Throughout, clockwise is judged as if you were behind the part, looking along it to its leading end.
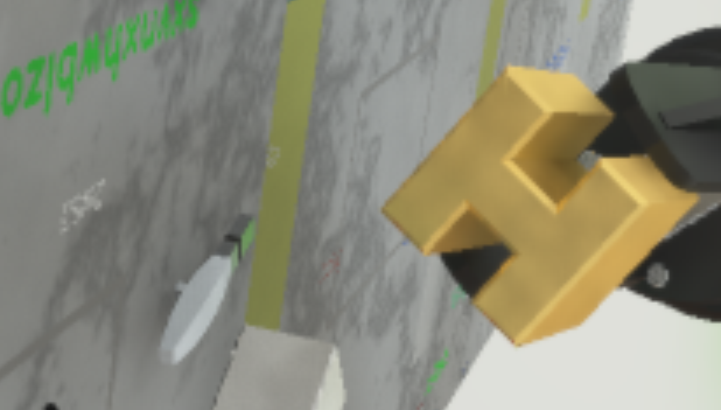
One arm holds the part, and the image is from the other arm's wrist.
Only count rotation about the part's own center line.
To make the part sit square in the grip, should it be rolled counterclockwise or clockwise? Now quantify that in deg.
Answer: 14.7° counterclockwise

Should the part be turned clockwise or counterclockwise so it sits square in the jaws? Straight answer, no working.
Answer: Counterclockwise
